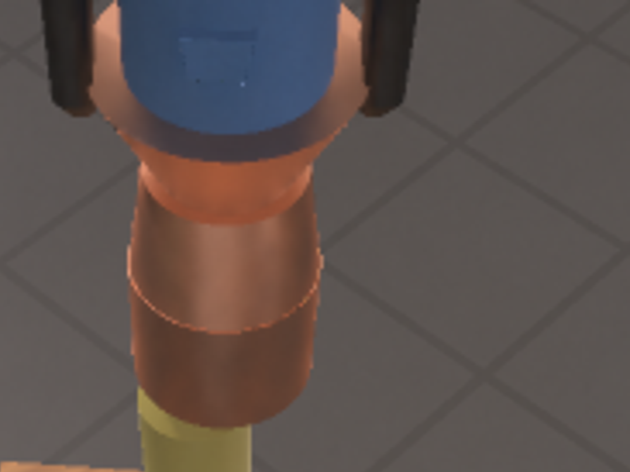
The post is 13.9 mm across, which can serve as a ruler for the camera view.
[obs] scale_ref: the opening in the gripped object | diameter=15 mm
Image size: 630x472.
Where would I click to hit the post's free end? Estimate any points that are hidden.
(194, 383)
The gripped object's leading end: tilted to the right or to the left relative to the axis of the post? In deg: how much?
left, 1.4 deg
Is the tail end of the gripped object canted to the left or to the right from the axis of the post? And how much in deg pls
right, 1.4 deg
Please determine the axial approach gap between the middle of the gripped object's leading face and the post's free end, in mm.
4 mm
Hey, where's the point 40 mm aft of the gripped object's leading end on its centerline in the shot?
(228, 32)
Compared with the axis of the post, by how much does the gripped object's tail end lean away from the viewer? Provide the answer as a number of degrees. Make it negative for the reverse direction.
0.0
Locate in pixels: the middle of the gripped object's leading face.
(222, 360)
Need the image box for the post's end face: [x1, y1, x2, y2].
[152, 352, 235, 416]
